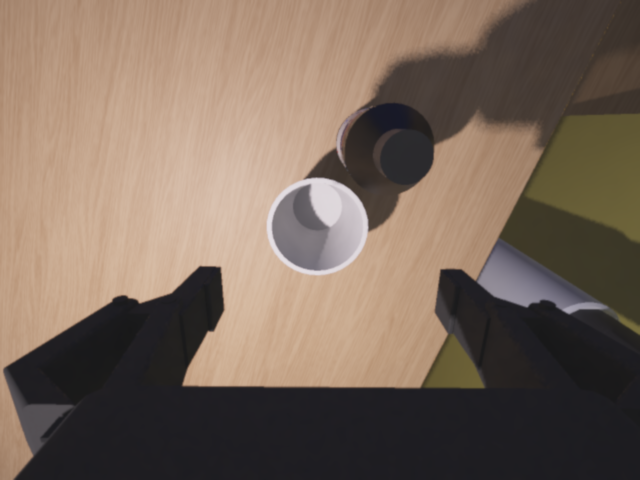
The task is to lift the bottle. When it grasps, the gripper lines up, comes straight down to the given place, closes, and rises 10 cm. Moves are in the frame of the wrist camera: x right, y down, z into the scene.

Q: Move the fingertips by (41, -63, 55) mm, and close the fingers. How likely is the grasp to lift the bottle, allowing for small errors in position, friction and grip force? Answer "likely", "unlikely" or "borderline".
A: likely

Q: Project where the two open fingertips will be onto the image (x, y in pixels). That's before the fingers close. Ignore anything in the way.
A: (321, 166) and (475, 168)

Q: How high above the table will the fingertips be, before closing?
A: 131 mm

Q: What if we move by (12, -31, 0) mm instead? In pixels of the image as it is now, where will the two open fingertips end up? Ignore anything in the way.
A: (251, 214) and (465, 216)

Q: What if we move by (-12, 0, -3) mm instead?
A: (192, 289) and (411, 291)

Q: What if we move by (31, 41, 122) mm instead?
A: (307, 319) and (424, 320)

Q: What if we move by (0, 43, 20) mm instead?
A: (235, 371) and (422, 373)
